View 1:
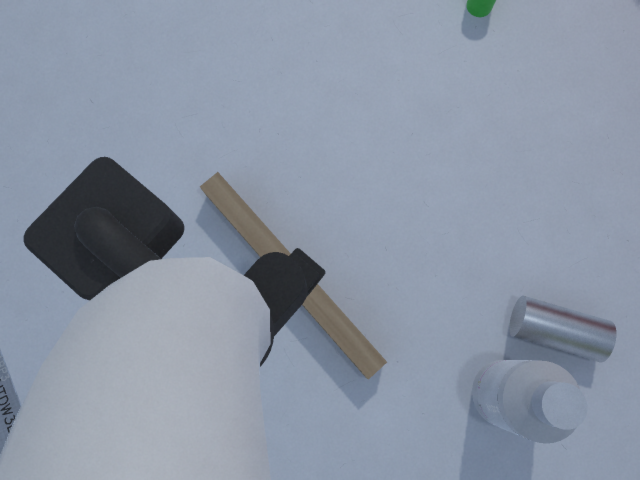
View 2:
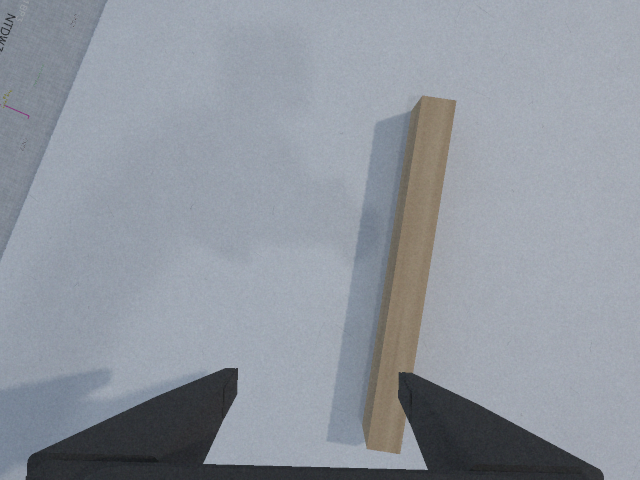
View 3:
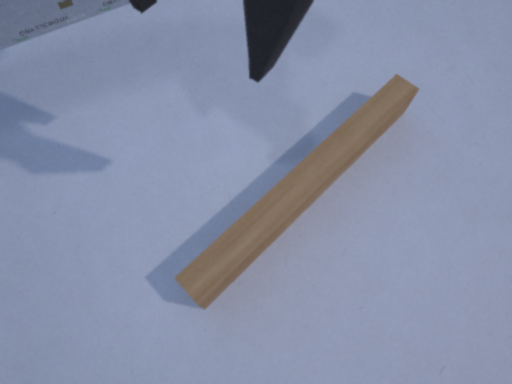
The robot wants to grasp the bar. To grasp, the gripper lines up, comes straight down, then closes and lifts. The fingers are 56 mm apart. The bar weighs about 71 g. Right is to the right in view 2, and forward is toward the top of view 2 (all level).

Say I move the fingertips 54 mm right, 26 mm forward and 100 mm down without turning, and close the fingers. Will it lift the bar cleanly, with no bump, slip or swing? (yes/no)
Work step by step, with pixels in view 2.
Open fingertips: [363, 275] and [456, 277]
Their height above the table: 21 mm
Way in: clear.
The fingers overlap it by 7 mm from their tips.
Width at the pads: 20 mm
Once gripped, the pads press on it about 5° from head-on.
Weight: about 71 g
Center of mass: [406, 274], 1 mm horizontally from the middle of where it's gripped
The pads can hold that.
Answer: yes

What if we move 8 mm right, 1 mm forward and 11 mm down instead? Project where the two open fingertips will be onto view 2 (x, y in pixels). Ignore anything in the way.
[264, 367] and [413, 371]

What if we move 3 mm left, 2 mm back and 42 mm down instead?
[251, 350] and [374, 353]

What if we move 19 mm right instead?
[292, 381] and [453, 385]

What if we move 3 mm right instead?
[245, 381] and [406, 384]
